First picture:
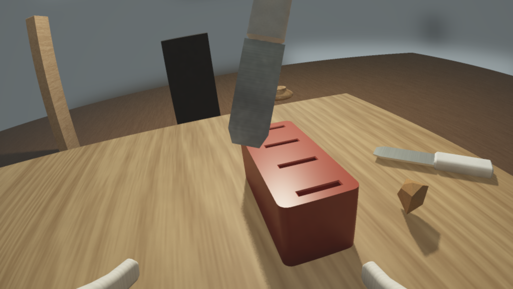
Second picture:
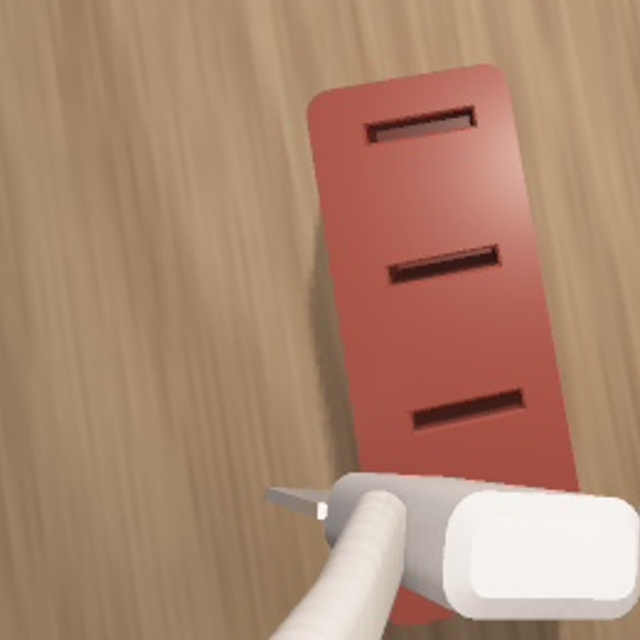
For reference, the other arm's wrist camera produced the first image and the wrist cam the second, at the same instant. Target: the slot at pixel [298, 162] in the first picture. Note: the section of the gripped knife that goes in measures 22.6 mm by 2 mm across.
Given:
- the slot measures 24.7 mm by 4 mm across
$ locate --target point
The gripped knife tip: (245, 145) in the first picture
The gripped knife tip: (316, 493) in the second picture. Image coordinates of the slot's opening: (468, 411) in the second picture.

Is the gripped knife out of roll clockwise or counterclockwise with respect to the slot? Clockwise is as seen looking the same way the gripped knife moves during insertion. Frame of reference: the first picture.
Clockwise
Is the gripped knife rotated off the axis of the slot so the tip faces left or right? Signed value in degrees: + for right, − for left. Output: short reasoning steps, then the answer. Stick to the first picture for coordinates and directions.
Tip at (245, 145)
50 mm back along its center line: (262, 56)
If it were straight, that would be at (232, 55)
The difference has a component of 27.7 px right
At about 1.91 px/mm, that's 27.7 / 1.91 = 14.5 mm
Its back end leans asin(14.5 / 50) = 17° that way, so its tip points left
Final answer: -17
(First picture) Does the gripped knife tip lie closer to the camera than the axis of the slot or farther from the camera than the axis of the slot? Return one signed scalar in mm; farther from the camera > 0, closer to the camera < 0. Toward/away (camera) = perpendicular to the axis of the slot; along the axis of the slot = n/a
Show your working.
The first picture: tip at (245, 145), slot at (298, 162)
The second picture: tip at (316, 493), slot at (468, 411)
Let g be the gap along the axis, d the offset away from the first picture's camera, and s the offset to the right in the first picture
s ≈ -29.6 mm
In the first picture it looks 10.9 mm out along the axis: 0.88 g + 0.47 d + 0.04 s = 10.9
In the second picture it looks 11.4 mm out along the axis: 0.24 g - 0.96 d + 0.16 s = 11.4
Solving: g = 20.0 mm, d = -11.8 mm
Final answer: -11.8
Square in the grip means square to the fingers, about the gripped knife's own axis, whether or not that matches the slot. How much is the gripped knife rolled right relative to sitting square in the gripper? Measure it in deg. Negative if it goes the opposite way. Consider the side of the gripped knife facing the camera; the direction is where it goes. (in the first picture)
-3
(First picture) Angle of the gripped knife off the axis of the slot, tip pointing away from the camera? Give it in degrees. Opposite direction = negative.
-15
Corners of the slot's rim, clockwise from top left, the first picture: (278, 165), (314, 156), (317, 159), (280, 168)
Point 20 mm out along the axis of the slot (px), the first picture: (296, 132)
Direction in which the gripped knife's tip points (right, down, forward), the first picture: [-0.18, 0.97, 0.16]
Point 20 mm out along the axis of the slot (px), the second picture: (470, 436)
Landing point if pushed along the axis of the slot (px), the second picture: (328, 462)
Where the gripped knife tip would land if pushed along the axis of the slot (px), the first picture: (250, 176)
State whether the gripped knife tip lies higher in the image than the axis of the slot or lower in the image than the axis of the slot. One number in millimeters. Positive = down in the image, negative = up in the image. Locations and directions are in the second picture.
9.9
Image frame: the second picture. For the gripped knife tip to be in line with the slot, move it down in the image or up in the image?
Up
